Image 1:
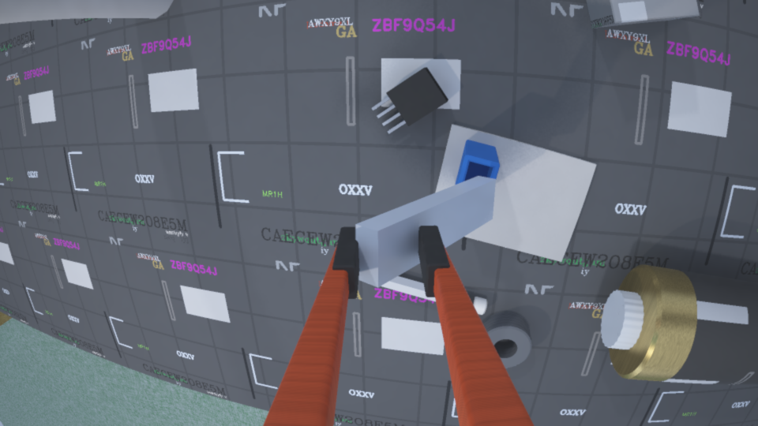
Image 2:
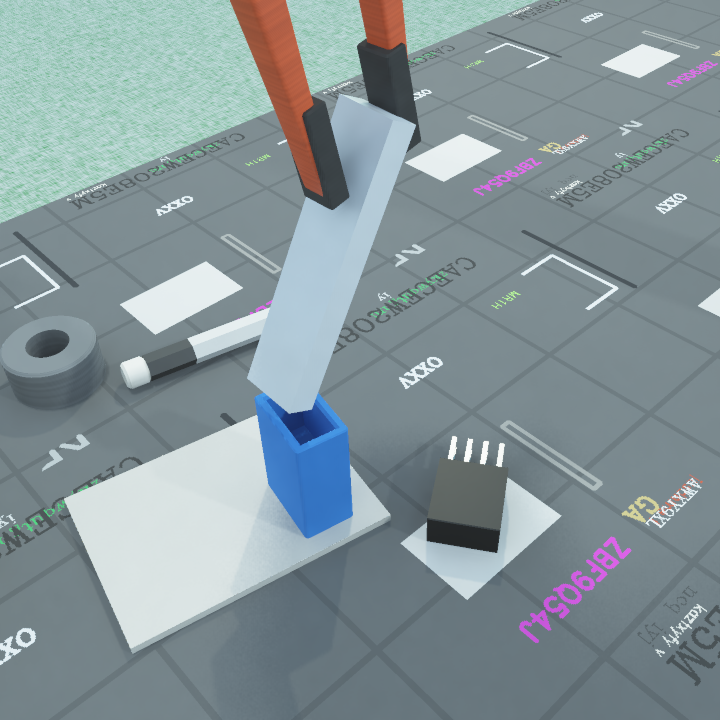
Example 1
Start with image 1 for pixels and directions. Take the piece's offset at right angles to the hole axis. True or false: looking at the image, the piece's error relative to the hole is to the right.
True
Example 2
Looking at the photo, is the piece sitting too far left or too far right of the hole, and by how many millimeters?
Too far right, 4.3 mm
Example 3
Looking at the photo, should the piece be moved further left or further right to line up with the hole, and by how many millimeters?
Further left, 4.3 mm
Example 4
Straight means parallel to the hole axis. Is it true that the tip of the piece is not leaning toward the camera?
Yes
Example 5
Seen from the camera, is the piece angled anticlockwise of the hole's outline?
Yes
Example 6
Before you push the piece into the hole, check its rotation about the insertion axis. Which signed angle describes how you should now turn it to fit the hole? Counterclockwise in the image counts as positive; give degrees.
-12°
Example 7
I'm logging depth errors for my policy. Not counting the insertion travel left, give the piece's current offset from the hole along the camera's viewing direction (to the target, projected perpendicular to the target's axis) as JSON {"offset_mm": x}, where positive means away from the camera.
{"offset_mm": 2.9}
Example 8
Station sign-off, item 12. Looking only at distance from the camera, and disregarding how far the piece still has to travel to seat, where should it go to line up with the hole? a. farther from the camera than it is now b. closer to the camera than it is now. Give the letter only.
b
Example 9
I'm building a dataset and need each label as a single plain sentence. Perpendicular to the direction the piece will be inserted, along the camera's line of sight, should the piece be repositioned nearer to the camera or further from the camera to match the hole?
It should be repositioned nearer to the camera.
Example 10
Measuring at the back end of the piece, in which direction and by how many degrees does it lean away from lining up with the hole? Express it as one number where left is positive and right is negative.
+27°
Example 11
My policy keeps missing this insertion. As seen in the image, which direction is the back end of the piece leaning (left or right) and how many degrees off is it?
Left, 27 degrees
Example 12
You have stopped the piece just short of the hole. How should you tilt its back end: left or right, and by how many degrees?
Right, 27°
